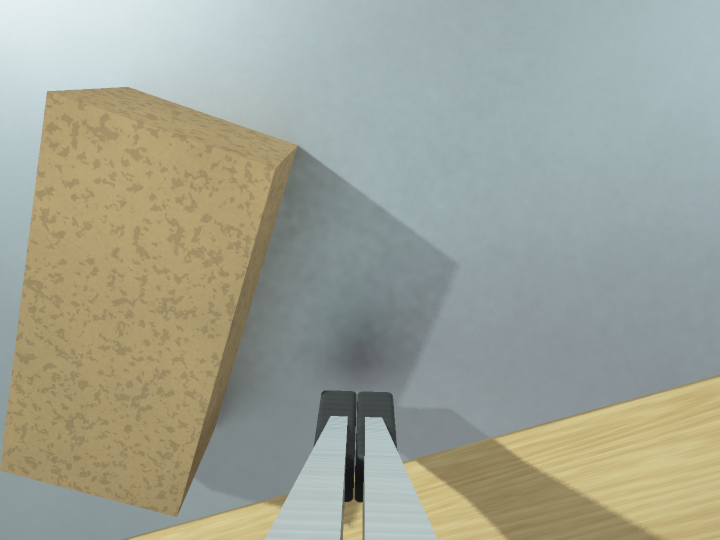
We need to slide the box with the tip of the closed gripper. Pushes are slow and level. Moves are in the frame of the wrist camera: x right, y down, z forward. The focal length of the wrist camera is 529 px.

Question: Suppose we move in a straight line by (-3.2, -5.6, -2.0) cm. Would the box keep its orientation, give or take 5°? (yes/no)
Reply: no
